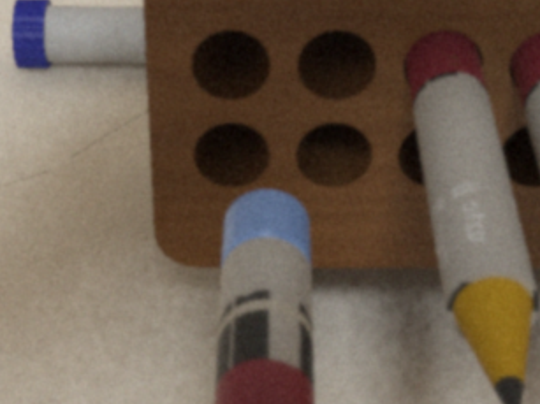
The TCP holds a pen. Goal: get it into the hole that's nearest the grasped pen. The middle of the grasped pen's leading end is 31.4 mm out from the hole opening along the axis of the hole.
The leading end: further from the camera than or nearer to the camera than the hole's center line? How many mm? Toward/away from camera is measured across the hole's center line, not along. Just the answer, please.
further, 0.3 mm
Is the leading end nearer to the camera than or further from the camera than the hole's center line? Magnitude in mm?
further, 0.3 mm
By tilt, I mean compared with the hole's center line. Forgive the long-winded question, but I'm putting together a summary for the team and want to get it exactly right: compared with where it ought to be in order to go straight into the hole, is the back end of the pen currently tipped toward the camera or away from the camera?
Toward
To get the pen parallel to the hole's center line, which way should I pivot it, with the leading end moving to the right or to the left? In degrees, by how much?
left, 1°
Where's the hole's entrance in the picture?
(230, 65)
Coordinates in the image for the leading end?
(266, 220)
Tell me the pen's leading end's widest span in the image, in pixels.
65 px
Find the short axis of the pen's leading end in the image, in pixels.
54 px
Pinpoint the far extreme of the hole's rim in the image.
(230, 100)
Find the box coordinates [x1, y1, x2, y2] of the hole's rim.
[191, 30, 270, 99]
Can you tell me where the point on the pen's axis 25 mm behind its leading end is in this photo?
(264, 376)
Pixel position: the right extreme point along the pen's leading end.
(299, 221)
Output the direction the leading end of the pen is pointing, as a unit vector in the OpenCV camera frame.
[0.01, -0.53, 0.85]
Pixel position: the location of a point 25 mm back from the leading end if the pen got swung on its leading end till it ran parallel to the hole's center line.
(268, 384)
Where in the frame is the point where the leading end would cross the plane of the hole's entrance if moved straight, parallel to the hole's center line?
(265, 68)
